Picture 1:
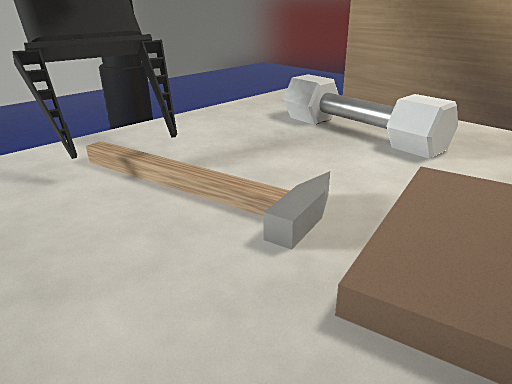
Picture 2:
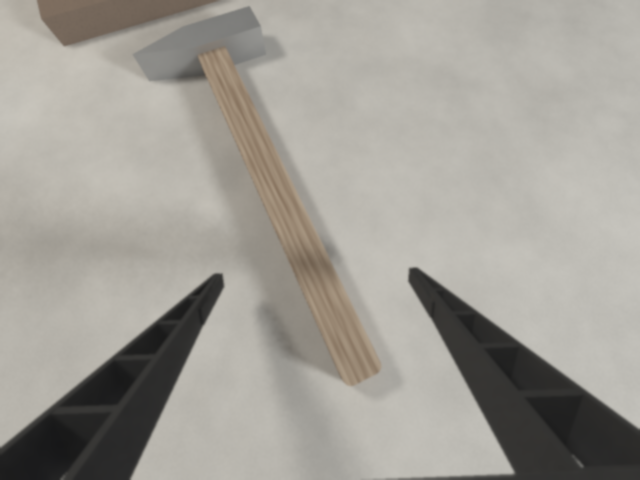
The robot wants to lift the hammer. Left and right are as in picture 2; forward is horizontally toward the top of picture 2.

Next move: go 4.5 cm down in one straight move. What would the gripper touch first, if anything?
The table
